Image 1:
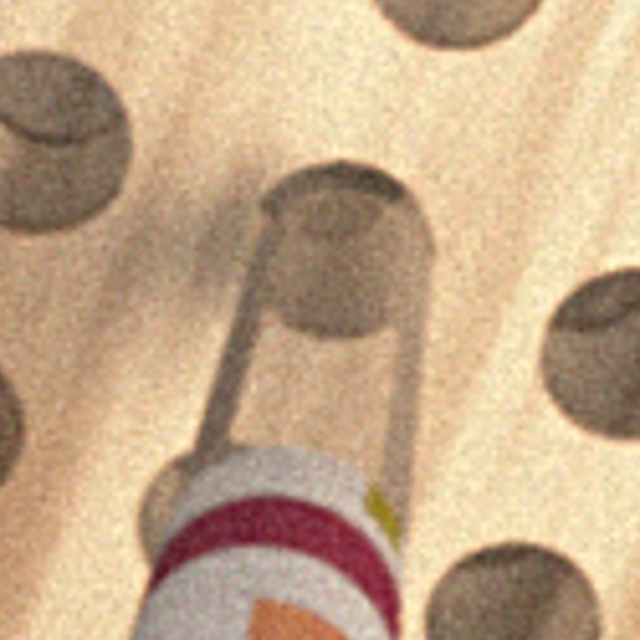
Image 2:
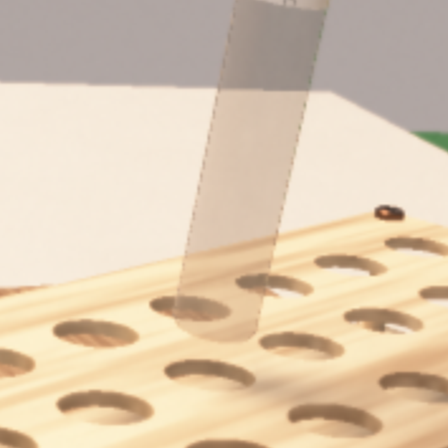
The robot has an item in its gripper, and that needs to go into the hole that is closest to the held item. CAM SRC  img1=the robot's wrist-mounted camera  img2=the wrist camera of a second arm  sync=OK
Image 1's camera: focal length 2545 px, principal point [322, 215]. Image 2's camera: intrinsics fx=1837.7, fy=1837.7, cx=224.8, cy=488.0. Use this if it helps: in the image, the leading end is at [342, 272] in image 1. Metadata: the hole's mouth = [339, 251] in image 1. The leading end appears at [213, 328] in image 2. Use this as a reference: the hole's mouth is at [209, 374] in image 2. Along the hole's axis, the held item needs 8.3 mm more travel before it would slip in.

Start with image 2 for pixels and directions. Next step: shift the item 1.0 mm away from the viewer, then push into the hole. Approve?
Not yet. Swing the item's rear end 5.6° to the left and 2.5° away from the viewer, pivoting on its leading end. Then make that move, and slide it straight in.
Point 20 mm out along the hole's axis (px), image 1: [351, 337]
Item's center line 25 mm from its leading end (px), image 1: [319, 386]
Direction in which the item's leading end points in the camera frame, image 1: [0.07, -0.28, 0.96]
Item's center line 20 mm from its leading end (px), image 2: [238, 209]
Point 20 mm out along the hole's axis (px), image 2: [221, 255]
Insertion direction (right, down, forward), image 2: [-0.10, 0.92, 0.38]
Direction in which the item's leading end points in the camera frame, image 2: [-0.20, 0.89, 0.42]
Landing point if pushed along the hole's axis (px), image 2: [208, 376]
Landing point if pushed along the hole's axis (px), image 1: [337, 239]
